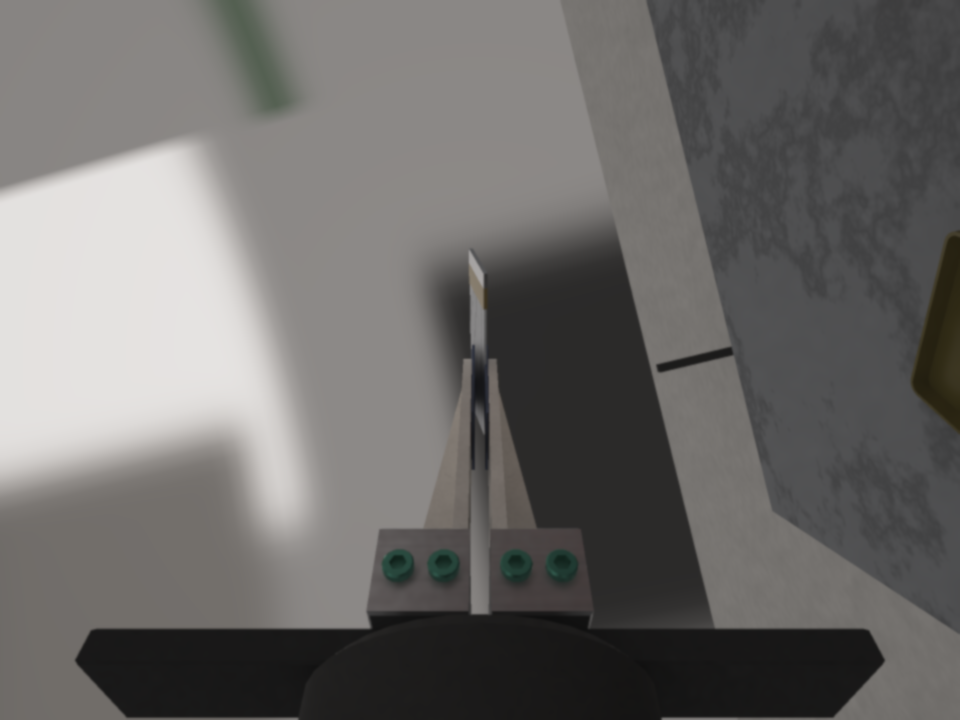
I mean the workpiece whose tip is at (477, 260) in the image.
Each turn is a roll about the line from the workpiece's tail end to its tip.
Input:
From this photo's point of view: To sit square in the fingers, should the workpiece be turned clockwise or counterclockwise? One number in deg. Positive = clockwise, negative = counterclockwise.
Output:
14
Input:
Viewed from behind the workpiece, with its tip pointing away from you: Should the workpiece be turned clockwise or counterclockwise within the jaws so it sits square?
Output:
counterclockwise
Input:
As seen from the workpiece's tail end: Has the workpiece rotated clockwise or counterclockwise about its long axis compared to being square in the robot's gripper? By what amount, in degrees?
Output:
clockwise, 14 deg
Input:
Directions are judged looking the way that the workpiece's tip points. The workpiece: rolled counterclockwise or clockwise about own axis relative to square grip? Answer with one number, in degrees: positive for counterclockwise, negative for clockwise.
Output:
-14
